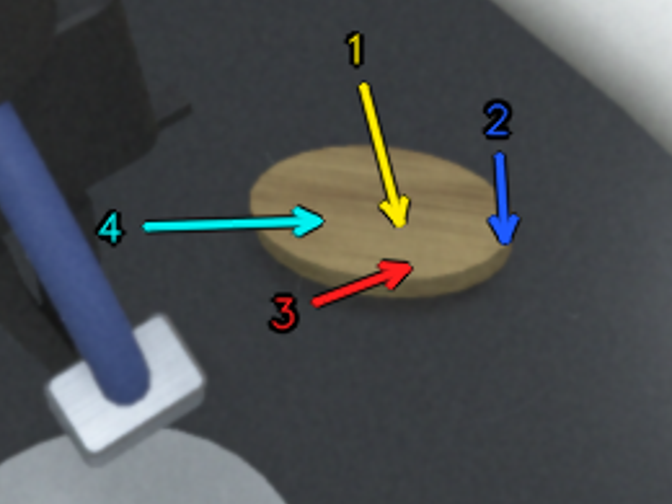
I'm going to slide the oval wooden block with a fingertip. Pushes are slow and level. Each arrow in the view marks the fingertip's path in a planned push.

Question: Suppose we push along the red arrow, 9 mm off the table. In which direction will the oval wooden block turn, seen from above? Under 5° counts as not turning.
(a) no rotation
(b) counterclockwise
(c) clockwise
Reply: b
